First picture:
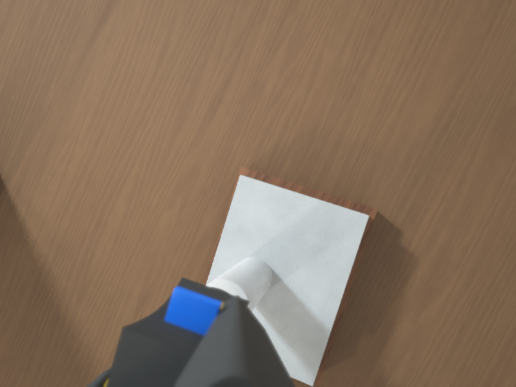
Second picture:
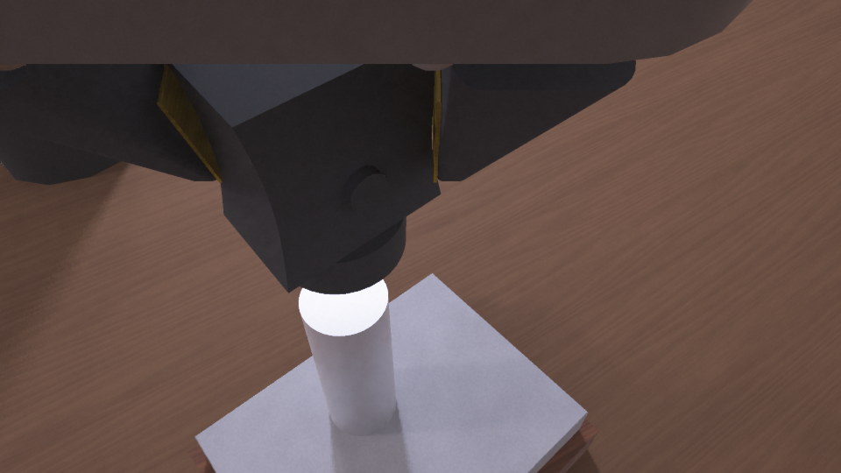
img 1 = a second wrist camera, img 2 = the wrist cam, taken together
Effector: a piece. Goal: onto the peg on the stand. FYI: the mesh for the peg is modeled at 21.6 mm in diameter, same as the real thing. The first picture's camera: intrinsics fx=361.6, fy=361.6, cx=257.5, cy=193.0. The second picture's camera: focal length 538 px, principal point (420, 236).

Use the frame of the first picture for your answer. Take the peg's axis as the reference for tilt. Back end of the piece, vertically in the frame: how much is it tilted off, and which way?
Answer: 4°, down

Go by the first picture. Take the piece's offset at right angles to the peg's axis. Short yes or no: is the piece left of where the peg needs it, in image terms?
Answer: No

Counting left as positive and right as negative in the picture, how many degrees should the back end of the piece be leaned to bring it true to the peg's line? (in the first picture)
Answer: 4°

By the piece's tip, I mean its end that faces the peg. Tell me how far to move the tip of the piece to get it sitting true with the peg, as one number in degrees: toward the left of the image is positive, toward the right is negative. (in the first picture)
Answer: -4°

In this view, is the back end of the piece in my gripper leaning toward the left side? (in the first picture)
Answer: No
